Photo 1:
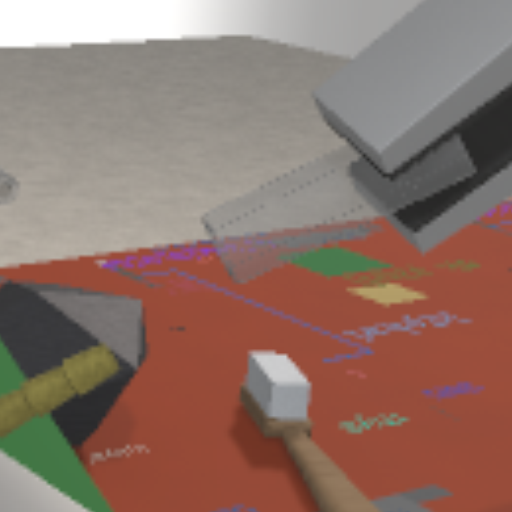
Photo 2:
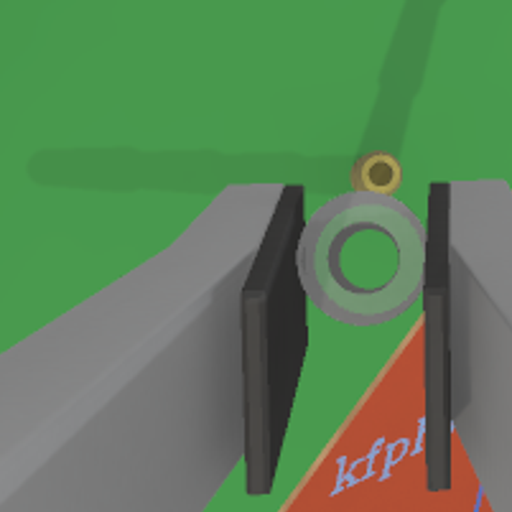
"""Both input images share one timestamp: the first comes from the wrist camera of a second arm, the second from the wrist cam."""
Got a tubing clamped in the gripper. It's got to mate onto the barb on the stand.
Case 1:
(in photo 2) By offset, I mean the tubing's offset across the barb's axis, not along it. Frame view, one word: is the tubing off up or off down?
down
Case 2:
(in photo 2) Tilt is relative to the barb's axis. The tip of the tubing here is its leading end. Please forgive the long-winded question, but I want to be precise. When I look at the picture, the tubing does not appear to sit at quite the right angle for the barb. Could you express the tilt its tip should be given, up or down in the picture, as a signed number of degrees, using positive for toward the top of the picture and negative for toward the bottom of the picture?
+2°
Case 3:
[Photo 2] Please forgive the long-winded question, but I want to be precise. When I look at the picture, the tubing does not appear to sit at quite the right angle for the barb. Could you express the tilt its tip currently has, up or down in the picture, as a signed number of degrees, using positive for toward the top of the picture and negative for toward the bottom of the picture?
-2°
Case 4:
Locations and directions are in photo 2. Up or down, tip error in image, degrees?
Down 2°
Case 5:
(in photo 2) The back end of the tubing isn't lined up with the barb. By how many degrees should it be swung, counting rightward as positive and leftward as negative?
+3°
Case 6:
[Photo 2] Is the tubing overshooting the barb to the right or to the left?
left
